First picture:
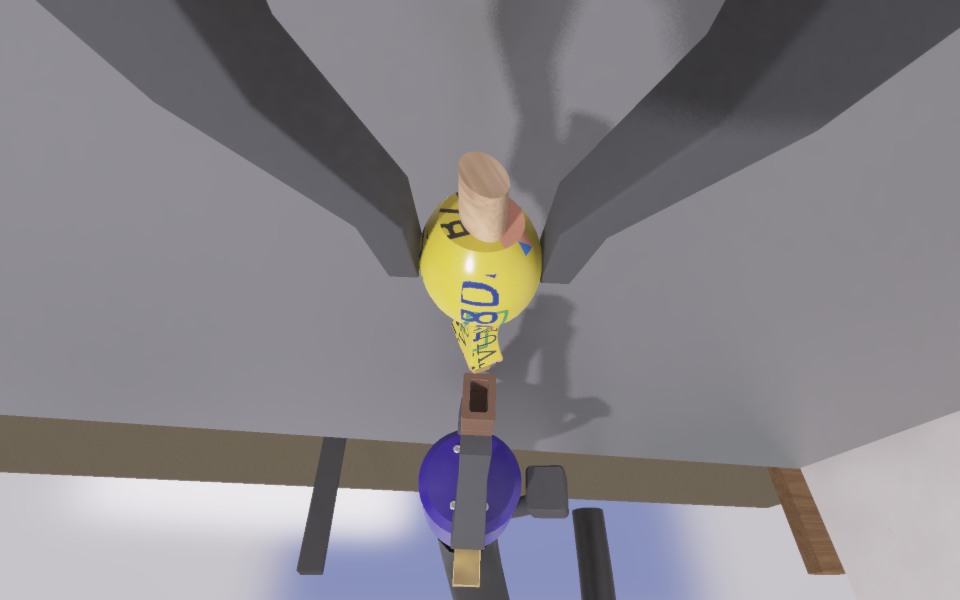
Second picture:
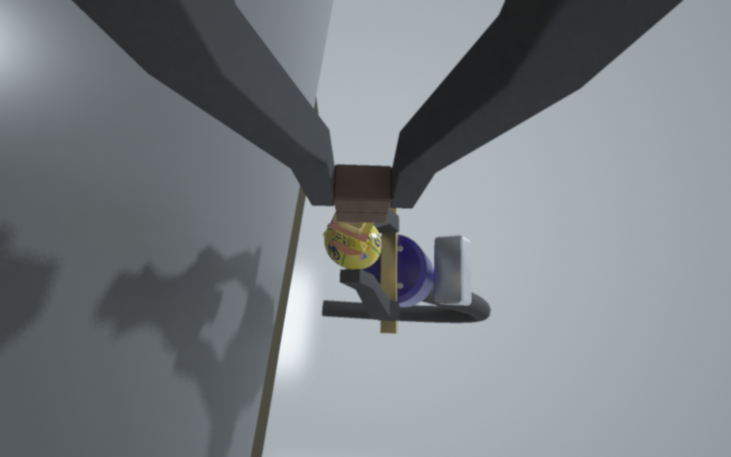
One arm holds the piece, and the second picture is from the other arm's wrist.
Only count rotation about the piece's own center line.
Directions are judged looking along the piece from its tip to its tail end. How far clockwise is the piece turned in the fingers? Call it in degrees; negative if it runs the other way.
+23

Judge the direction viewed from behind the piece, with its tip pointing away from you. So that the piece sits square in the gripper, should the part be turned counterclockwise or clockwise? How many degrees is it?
clockwise, 23 deg
